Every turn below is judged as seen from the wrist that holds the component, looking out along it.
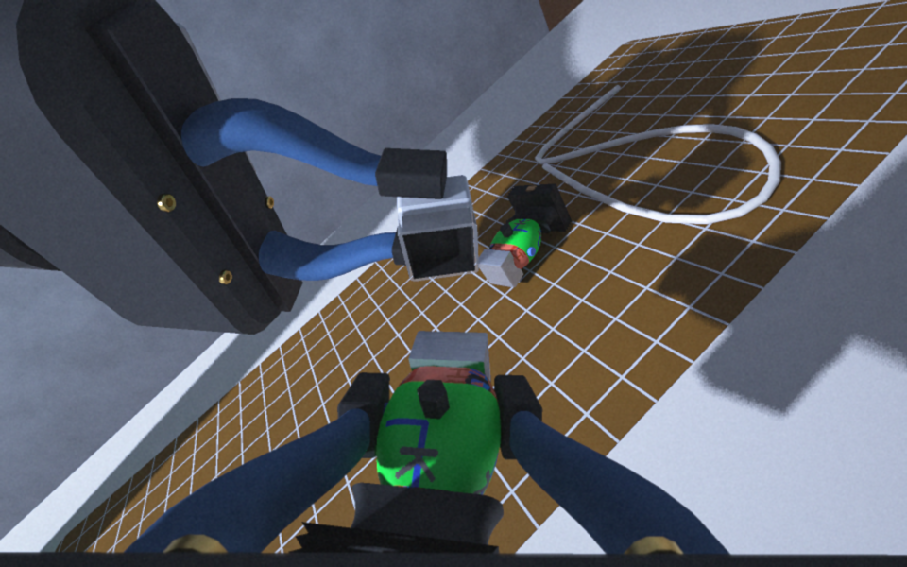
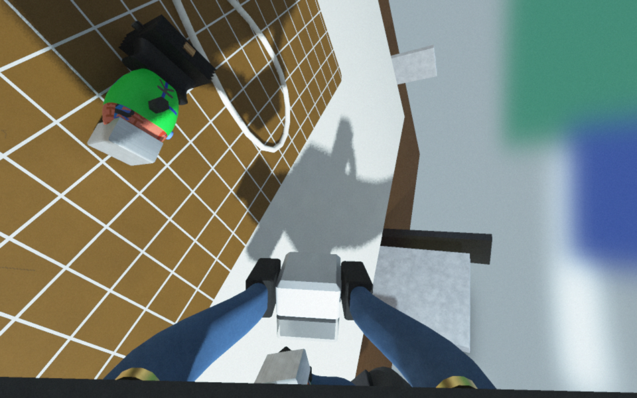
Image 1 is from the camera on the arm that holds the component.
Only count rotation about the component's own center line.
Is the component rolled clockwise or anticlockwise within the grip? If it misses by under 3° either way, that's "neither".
Anticlockwise
